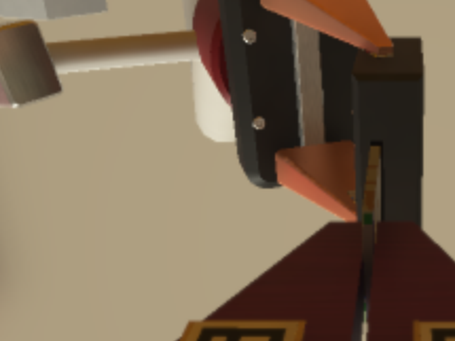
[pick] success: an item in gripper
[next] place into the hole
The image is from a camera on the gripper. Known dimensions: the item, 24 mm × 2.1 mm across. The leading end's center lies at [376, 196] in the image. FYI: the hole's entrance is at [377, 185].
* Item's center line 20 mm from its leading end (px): [372, 238]
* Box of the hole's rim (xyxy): [370, 141, 384, 227]
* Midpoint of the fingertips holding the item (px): [372, 245]
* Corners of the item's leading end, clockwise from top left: [370, 146], [380, 146], [381, 242], [372, 242]
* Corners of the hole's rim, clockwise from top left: [370, 141], [383, 141], [384, 227], [372, 227]
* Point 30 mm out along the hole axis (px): [372, 239]
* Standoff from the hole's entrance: 27.1 mm
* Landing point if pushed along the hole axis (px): [380, 152]
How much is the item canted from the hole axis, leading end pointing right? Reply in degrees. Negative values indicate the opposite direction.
0
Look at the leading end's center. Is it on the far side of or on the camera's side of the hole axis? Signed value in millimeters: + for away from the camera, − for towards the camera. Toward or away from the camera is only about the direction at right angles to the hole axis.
-9.5
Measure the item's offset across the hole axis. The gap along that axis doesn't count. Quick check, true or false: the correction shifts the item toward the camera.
False
